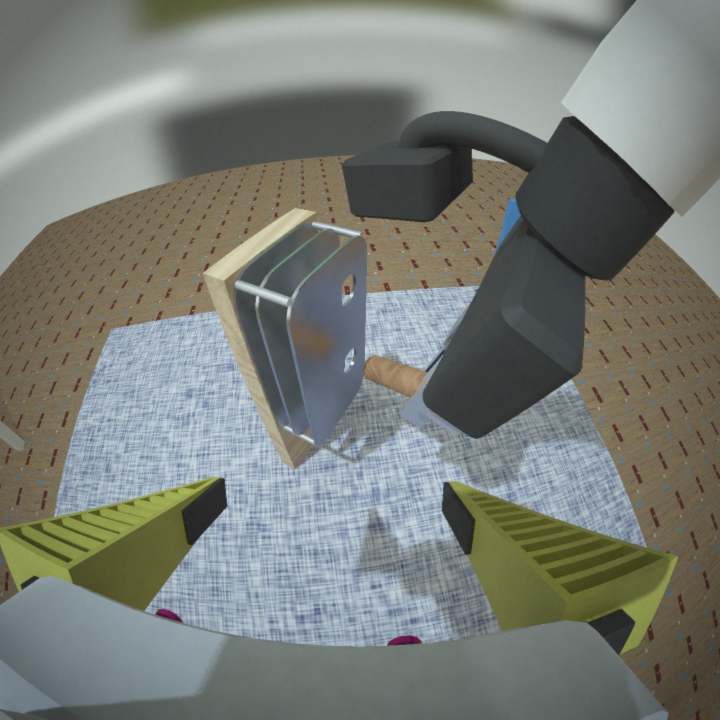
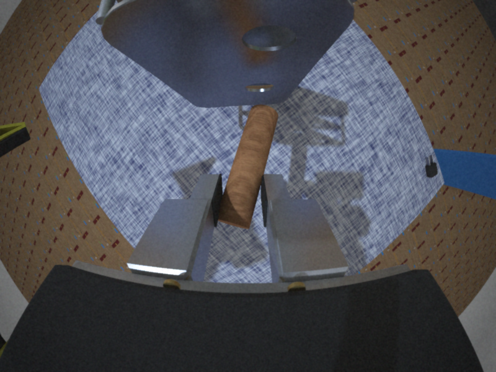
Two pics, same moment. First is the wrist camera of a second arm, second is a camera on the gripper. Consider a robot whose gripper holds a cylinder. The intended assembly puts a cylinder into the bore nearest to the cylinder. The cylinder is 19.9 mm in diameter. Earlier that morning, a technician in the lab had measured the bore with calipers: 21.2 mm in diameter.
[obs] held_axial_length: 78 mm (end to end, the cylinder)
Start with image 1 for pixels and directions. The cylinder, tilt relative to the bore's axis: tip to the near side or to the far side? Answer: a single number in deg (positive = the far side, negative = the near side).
32
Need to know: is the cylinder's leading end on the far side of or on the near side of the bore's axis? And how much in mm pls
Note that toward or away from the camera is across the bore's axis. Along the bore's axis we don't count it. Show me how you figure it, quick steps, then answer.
Image 1: tip at (373, 367), bore at (349, 360)
Image 2: tip at (264, 113), bore at (259, 87)
Let g be the gap along the axis, d the offset away from image 1's camera, and s the offset downward in image 1
s ≈ -1.8 mm
In image 1 it looks 18.7 mm out along the axis: 0.95 g + 0.33 d = 18.7
In image 2 it looks 2.2 mm across the axis (right is positive): 0.53 d - 0.85 s = 2.2
Solving: g = 19.2 mm, d = 1.3 mm
Answer: far side, 1.3 mm
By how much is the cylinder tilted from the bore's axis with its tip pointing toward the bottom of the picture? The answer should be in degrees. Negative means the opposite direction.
1
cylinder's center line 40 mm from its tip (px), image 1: (410, 382)
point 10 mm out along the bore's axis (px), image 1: (361, 365)
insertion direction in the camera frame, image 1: [-0.88, -0.36, 0.30]
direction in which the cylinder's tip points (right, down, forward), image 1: [-0.61, -0.23, 0.76]
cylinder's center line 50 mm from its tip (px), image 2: (245, 179)
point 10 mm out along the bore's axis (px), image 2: (260, 101)
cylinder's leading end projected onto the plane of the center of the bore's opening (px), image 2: (262, 87)
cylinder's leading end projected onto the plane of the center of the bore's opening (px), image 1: (351, 358)
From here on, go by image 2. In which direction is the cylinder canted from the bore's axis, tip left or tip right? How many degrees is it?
right, 15 deg
